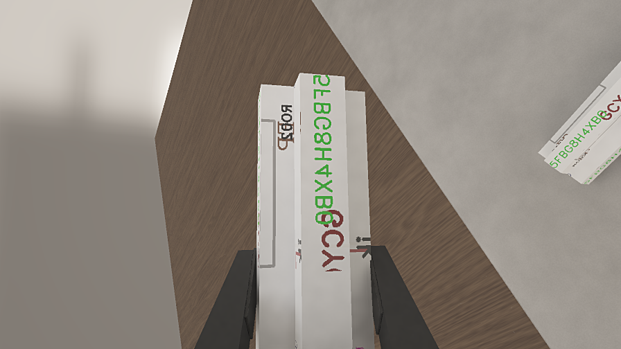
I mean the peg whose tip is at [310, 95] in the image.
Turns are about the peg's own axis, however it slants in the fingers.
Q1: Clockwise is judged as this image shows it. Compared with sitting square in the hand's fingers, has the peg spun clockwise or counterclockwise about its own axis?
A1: Clockwise
